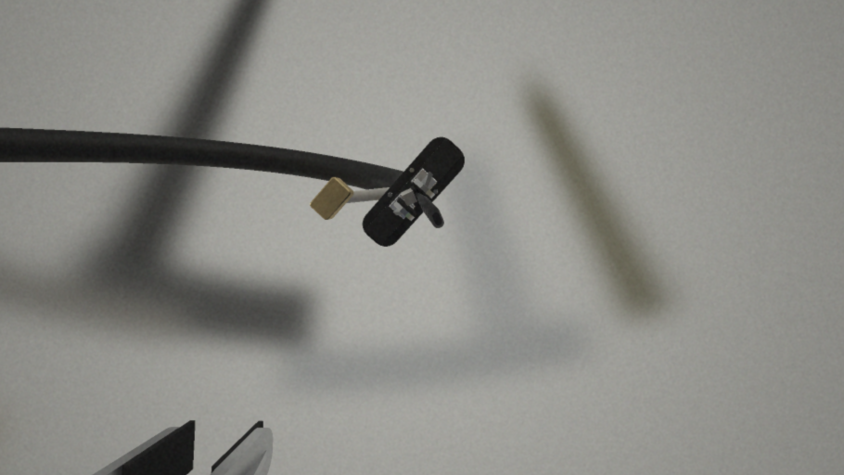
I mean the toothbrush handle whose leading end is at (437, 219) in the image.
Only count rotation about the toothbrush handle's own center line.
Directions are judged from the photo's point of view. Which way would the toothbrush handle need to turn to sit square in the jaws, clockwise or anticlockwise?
anticlockwise

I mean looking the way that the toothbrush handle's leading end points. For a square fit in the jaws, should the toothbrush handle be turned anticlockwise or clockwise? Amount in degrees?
clockwise, 23.5 degrees
